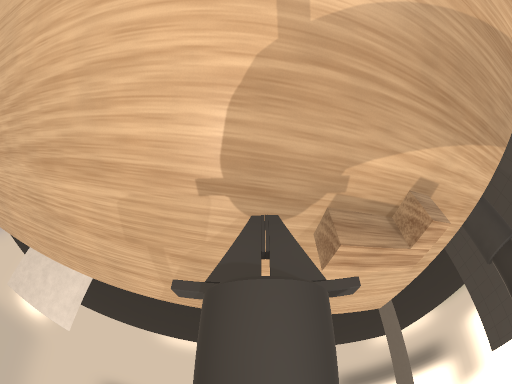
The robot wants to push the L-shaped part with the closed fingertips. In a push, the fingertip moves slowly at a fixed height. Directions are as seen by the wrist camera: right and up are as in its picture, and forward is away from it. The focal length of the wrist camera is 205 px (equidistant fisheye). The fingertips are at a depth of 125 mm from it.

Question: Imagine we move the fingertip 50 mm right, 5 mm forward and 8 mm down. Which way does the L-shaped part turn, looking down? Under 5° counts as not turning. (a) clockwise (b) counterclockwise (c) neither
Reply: c

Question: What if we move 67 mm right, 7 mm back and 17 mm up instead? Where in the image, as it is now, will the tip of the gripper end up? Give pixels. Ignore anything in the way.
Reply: [368, 191]

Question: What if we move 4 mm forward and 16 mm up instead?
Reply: [264, 193]

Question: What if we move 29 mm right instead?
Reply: [310, 218]

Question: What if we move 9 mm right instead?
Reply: [279, 219]
